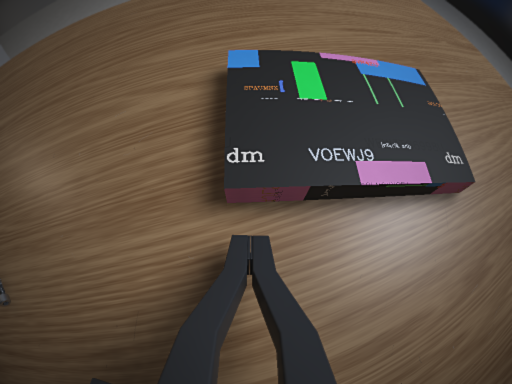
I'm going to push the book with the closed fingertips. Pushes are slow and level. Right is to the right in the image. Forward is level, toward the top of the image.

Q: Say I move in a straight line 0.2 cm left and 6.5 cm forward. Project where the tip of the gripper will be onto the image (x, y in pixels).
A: [247, 150]

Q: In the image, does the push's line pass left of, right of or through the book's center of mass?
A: Left of it

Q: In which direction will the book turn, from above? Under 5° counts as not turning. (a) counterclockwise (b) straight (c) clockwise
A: c

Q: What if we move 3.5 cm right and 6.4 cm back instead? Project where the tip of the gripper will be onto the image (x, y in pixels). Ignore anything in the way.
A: [311, 349]

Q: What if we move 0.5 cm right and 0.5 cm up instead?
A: [259, 242]
